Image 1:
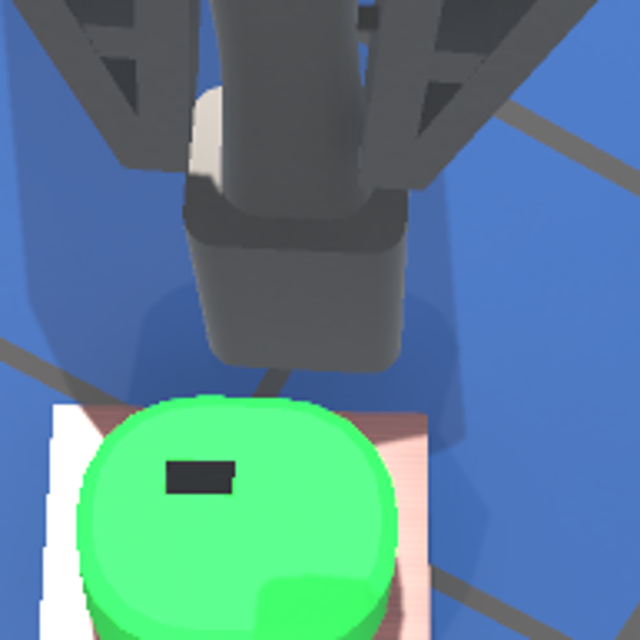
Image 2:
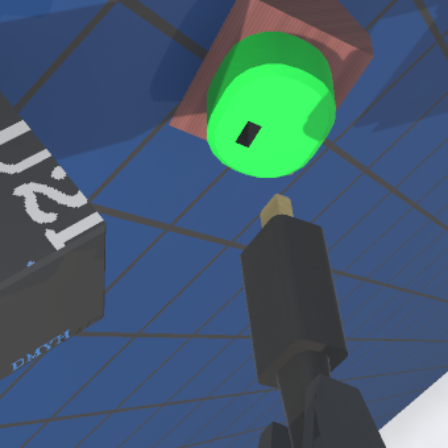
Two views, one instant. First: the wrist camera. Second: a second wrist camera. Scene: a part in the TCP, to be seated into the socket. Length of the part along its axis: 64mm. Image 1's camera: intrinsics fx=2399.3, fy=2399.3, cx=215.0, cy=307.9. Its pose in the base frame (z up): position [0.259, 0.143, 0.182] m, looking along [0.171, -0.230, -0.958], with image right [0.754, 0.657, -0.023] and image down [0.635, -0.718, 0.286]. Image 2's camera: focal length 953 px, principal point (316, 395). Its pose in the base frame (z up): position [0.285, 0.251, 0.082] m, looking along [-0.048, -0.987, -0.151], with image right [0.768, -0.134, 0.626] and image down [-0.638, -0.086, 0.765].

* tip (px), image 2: (274, 204)
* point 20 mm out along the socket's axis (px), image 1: (196, 368)
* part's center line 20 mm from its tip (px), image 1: (302, 233)
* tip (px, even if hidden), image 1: (310, 338)
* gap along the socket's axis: 25.3 mm
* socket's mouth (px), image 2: (248, 134)

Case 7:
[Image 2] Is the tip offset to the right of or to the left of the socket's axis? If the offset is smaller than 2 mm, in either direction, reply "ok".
right
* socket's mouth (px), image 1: (199, 477)
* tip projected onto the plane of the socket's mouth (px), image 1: (300, 479)

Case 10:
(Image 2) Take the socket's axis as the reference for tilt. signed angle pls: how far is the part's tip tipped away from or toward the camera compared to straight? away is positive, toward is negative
-6°

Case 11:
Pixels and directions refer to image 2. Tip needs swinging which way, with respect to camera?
Away from the camera.
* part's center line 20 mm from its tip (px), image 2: (292, 308)
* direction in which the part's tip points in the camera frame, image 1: [0.06, 0.31, 0.95]

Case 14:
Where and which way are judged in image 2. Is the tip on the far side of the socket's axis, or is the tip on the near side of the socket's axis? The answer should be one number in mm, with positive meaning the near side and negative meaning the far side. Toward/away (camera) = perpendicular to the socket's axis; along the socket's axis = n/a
6.5
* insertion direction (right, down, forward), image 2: [-0.07, -0.80, 0.60]
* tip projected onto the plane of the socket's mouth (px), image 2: (268, 102)
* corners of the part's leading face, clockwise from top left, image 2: (275, 193), (287, 197), (273, 214), (261, 210)
